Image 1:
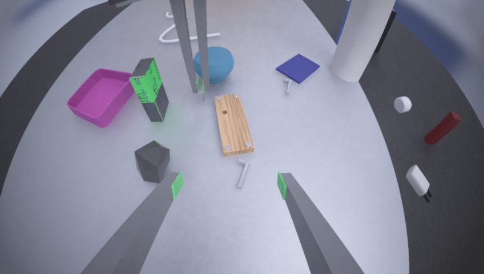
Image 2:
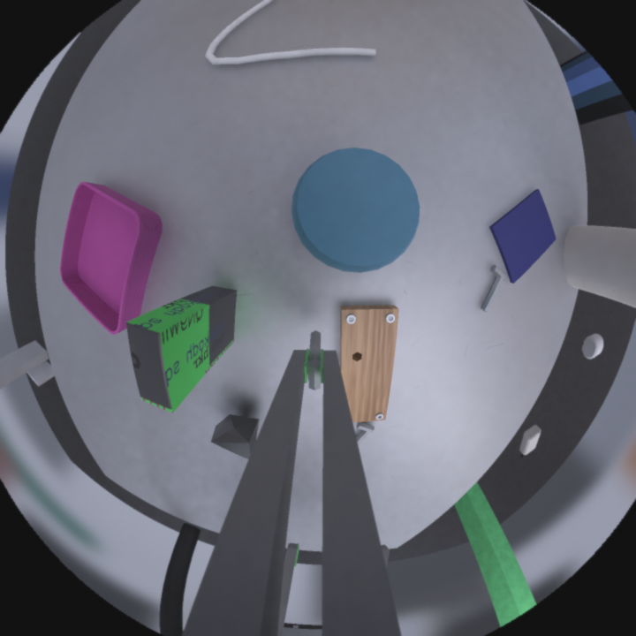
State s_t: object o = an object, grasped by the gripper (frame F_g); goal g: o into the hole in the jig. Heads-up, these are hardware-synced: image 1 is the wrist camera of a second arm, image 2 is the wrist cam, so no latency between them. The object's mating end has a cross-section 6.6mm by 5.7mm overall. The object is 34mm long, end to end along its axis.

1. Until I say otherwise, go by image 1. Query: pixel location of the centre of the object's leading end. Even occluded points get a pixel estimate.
(203, 99)

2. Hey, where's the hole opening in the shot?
(224, 112)

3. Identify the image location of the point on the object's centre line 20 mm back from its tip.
(201, 90)

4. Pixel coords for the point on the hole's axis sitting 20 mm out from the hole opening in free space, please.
(224, 101)

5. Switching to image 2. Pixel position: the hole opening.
(357, 356)

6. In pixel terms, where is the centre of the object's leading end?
(315, 335)

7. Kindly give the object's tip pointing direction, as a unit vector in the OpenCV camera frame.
[-0.01, -0.39, 0.92]

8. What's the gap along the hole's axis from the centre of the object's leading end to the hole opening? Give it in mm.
8.6 mm

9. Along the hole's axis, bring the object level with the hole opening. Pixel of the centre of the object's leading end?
(316, 329)

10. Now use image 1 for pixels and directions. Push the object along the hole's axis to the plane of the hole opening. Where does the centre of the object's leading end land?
(203, 104)

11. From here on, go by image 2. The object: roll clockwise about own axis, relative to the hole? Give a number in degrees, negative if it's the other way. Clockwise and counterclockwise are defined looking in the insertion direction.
1

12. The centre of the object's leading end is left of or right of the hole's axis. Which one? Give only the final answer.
Left

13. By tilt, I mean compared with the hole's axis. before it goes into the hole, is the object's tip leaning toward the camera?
yes

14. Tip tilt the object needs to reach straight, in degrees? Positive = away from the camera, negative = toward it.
+9°

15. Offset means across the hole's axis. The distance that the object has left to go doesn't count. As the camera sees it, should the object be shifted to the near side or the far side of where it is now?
the far side

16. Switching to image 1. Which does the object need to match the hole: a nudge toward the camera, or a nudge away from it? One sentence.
It needs a nudge toward the camera.

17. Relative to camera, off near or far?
Far

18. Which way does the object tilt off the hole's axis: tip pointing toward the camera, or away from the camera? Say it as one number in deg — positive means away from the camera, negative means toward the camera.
9

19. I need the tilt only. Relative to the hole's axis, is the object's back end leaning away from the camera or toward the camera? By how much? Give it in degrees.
Toward, 9°
